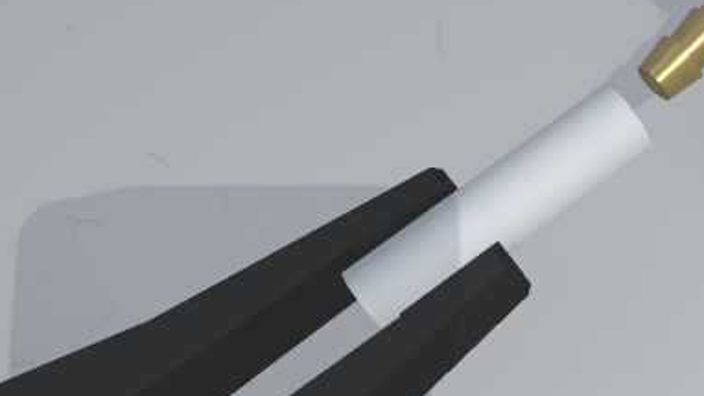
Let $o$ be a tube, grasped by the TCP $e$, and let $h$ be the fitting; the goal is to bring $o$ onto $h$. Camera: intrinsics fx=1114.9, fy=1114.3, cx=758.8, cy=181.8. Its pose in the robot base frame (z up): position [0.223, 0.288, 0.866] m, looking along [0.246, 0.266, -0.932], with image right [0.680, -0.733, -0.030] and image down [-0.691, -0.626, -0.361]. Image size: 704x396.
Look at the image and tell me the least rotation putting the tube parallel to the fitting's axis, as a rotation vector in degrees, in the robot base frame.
[0, 0, 8]

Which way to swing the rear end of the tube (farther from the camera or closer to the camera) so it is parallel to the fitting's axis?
closer

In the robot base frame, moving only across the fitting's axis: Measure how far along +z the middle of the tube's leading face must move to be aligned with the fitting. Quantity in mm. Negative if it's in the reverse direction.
+4

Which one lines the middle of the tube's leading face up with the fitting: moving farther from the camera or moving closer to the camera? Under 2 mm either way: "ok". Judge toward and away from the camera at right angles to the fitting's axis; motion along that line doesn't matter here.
closer

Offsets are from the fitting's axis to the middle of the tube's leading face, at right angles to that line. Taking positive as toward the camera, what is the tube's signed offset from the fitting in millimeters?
-4 mm

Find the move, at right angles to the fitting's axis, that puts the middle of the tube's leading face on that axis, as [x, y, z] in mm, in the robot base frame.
[0.0, -0.9, 4.2]

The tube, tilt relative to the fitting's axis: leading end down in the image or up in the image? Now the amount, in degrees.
down, 7°

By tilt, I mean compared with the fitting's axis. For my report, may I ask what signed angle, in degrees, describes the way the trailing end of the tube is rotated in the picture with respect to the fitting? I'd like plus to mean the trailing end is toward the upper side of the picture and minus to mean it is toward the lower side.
+7°

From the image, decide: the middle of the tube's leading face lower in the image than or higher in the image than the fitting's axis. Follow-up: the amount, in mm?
lower, 1 mm

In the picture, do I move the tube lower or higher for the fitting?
Move it higher in the picture.

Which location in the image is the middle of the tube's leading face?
[630, 113]

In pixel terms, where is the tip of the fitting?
[653, 84]

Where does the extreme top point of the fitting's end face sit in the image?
[637, 68]

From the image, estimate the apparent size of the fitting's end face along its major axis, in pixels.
45 px

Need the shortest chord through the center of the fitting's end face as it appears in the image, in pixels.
11 px

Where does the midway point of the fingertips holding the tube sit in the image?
[487, 227]

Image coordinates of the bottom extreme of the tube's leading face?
[653, 145]

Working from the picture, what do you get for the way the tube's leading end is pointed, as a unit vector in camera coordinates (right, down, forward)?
[0.77, -0.60, 0.21]

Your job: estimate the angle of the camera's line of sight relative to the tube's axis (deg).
81°

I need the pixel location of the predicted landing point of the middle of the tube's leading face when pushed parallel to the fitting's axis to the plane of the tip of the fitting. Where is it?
[652, 92]
